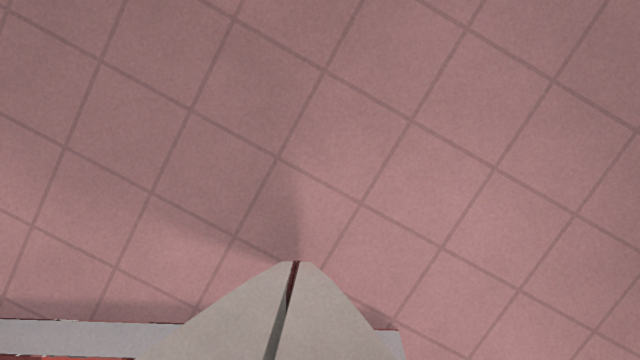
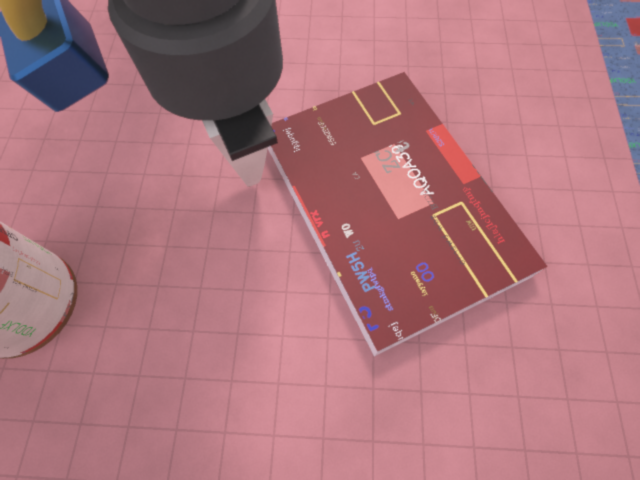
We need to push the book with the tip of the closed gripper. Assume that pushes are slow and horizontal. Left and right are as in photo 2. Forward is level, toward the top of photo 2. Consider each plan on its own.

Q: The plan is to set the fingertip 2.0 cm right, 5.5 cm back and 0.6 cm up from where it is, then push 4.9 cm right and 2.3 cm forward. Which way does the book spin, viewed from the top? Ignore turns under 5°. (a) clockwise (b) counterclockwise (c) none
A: c

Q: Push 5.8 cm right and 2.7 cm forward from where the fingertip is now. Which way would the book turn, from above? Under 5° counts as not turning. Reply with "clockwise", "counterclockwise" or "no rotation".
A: clockwise

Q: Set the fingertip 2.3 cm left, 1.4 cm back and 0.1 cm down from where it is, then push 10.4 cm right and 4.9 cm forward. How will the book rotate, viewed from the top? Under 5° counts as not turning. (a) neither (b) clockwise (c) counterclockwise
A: b

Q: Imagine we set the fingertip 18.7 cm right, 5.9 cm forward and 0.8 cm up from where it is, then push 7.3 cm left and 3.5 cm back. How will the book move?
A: It slides, and turns counterclockwise by about 10° (seen from above).

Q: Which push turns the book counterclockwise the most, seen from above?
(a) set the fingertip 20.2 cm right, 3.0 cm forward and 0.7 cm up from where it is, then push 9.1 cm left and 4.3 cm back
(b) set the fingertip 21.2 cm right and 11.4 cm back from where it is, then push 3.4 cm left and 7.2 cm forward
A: (b)

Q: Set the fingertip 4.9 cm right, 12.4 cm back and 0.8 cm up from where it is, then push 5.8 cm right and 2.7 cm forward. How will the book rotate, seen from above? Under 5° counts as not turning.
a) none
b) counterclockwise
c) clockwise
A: b
